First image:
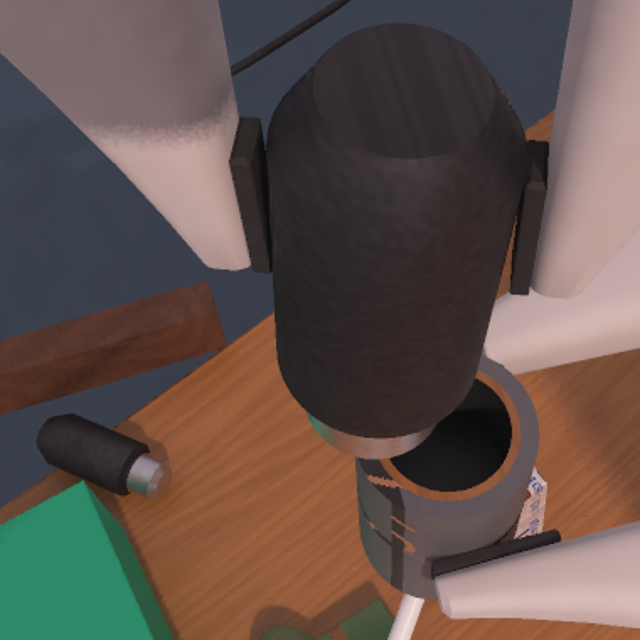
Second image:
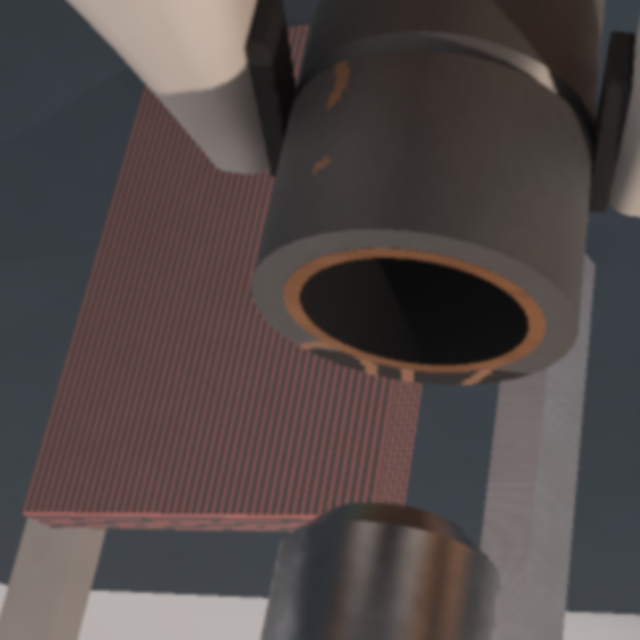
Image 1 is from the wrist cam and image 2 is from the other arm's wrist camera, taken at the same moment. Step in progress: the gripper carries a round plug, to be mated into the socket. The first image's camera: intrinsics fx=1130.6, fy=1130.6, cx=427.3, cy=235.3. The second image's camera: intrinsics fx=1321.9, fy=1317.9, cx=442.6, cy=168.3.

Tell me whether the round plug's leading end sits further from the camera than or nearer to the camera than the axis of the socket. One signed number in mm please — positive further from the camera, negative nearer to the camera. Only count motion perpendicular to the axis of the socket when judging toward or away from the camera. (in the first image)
-3.0
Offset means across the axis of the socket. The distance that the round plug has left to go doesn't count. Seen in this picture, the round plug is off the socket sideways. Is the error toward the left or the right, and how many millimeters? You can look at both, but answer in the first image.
Toward the left, 9.2 mm
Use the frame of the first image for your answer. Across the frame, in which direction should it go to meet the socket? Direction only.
right
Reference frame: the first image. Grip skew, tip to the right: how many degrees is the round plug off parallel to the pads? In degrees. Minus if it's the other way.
-3.9
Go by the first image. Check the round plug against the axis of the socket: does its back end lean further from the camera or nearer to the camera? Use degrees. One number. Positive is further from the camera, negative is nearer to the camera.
1.1
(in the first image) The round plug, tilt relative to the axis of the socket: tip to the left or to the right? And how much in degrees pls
Left, 3.1°
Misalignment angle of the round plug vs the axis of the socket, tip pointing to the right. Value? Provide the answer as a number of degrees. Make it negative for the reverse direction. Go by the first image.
-3.1
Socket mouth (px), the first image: (446, 429)
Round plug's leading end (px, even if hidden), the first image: (373, 403)
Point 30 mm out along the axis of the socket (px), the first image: (458, 312)
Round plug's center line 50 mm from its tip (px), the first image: (400, 126)
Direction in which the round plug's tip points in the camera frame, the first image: [-0.08, 0.57, 0.82]
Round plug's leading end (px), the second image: (394, 533)
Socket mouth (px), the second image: (413, 314)
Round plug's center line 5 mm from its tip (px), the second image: (384, 601)
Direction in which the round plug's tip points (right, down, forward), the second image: [0.13, -0.80, 0.59]
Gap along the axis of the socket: 13.1 mm
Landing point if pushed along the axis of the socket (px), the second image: (419, 370)
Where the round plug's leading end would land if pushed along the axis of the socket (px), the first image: (374, 448)
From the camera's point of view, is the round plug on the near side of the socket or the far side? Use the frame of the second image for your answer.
The far side.
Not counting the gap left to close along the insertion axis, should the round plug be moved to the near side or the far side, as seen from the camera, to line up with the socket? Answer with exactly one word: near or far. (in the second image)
near
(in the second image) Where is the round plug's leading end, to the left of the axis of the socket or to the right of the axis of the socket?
Right
